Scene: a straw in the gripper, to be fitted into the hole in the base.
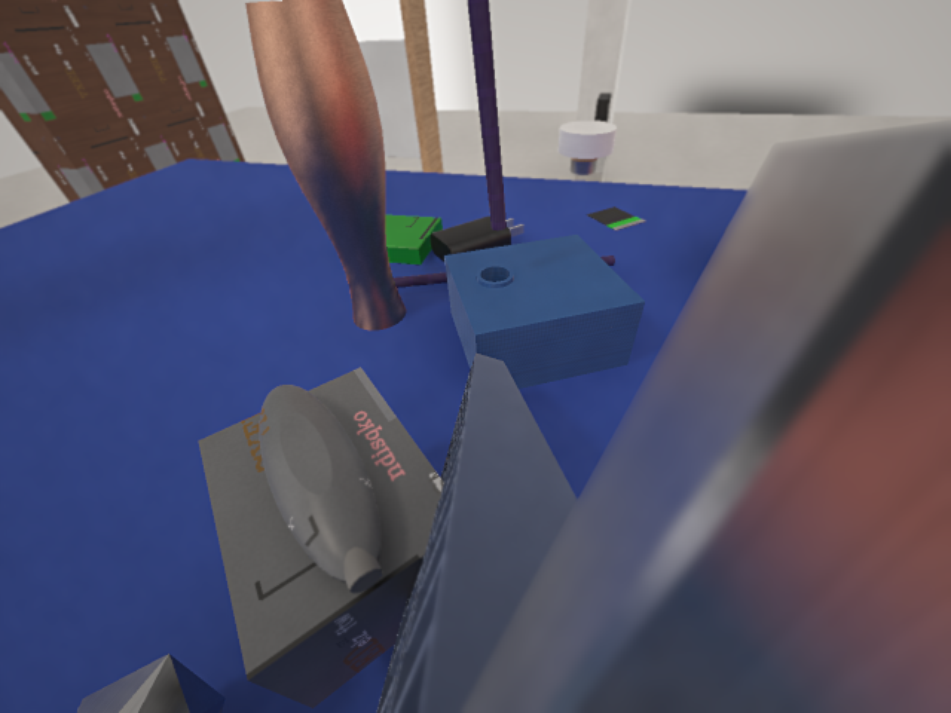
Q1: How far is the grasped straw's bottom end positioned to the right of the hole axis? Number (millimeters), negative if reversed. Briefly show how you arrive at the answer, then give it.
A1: Leading end at (499, 226), hole at (495, 274)
Gap along the axis ≈ 22.1 mm
Pushed straight in, it lands at (499, 273)
Its miss has a component of 4.8 px to the right
Scale that way ≈ 2.21 px/mm
Offset = 4.8 / 2.21 = 2.2 mm
Answer: +2.2

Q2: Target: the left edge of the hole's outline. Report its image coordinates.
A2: (480, 274)

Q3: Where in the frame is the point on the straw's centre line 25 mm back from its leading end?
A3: (493, 164)

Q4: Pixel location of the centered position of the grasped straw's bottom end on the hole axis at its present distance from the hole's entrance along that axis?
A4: (493, 227)
